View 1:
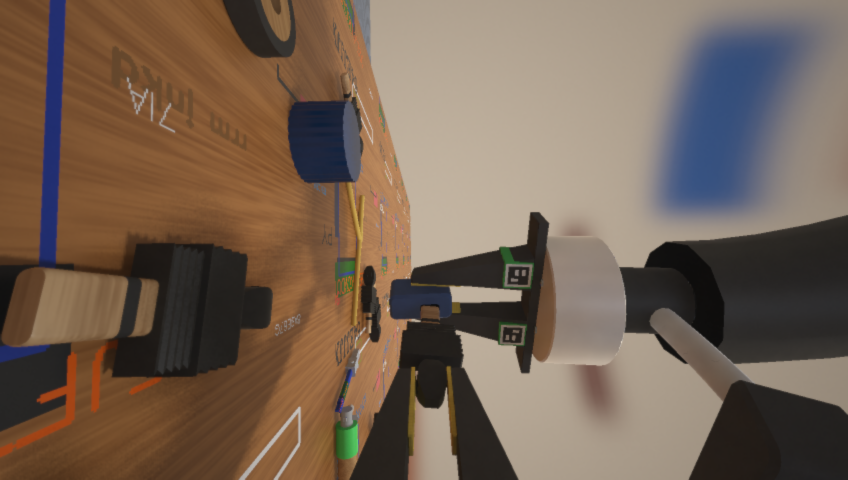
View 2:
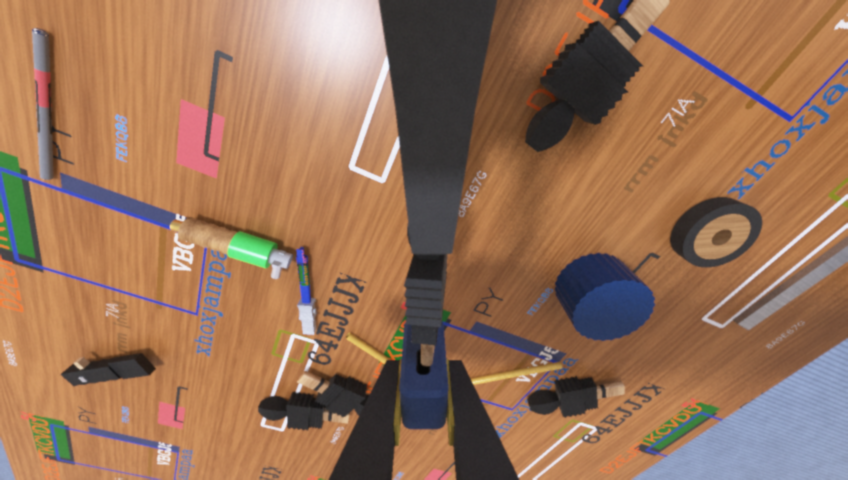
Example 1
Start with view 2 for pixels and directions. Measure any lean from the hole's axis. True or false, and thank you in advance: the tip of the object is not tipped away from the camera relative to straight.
True
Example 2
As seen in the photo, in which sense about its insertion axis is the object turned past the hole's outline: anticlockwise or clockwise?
clockwise
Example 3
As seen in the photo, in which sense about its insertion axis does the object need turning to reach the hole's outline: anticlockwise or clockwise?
anticlockwise
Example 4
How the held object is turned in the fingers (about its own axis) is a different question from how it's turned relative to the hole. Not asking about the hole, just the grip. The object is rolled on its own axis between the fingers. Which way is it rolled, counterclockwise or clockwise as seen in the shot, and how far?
Clockwise, 7°
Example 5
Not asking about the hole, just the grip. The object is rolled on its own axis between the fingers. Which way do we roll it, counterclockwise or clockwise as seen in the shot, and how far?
Counterclockwise, 7°
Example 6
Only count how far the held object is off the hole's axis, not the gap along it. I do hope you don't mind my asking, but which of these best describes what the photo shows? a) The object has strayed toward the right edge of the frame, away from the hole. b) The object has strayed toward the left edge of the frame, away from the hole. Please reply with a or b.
a
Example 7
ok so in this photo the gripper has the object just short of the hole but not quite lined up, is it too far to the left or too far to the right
too far to the right
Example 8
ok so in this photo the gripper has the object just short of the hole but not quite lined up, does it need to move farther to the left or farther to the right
farther to the left
